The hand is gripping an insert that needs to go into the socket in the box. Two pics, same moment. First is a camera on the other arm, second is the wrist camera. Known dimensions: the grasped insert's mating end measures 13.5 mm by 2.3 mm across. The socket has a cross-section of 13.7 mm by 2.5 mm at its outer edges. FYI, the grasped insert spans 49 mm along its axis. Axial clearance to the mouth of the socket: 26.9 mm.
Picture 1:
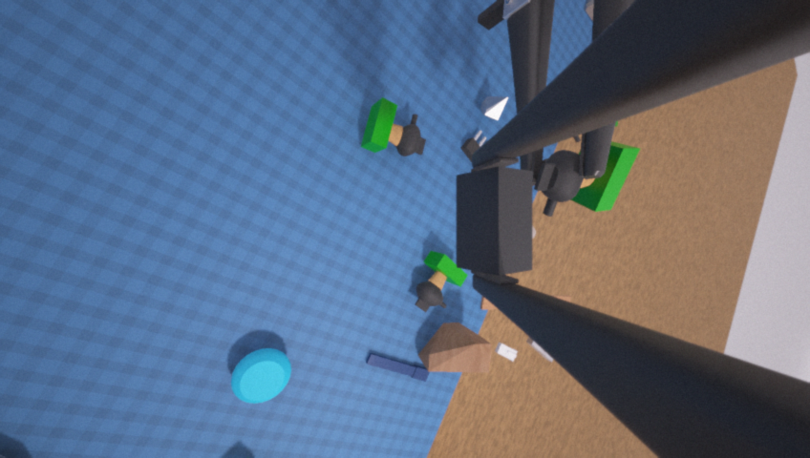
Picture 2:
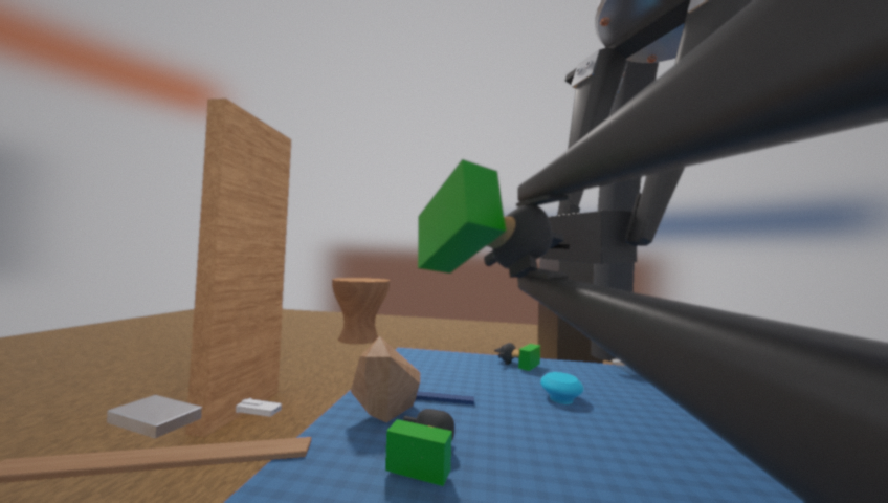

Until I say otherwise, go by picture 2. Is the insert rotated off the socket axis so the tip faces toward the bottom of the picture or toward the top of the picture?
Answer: Down
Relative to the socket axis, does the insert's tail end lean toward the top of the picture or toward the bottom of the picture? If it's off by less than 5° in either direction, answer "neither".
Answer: Up
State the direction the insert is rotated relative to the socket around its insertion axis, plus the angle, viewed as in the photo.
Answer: counterclockwise, 27°
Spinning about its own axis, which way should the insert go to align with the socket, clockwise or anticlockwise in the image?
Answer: It should go clockwise.
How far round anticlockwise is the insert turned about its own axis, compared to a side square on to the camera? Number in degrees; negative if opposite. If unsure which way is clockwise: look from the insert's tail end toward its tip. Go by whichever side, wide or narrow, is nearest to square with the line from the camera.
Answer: 35
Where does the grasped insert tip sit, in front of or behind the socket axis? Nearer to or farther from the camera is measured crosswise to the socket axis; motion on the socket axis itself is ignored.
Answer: In front
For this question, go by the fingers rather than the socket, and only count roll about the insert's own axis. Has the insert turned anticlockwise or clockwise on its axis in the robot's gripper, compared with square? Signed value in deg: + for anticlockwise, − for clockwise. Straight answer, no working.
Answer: 26
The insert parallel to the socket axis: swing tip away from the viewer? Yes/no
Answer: No
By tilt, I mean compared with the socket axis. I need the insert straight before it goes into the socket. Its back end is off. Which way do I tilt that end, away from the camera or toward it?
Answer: Away from the camera.
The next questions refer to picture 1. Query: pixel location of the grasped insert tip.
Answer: [539, 177]
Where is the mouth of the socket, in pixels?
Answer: [500, 234]
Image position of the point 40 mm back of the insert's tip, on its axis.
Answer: [595, 174]
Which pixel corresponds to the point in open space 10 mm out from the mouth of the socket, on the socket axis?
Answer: [515, 233]
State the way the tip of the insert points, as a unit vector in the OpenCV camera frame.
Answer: [-0.93, 0.10, -0.36]
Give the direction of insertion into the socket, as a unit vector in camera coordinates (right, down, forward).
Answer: [-0.84, 0.02, -0.54]
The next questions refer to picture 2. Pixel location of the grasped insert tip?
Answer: [551, 245]
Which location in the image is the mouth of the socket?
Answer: [559, 246]
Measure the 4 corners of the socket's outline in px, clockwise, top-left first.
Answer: [550, 243], [569, 244], [569, 249], [550, 248]
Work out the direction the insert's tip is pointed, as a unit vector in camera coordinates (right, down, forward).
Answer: [0.89, 0.17, 0.42]
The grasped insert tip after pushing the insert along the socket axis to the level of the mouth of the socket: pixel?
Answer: [604, 244]
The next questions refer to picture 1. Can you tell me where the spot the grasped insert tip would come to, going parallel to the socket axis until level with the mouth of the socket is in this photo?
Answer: [503, 172]
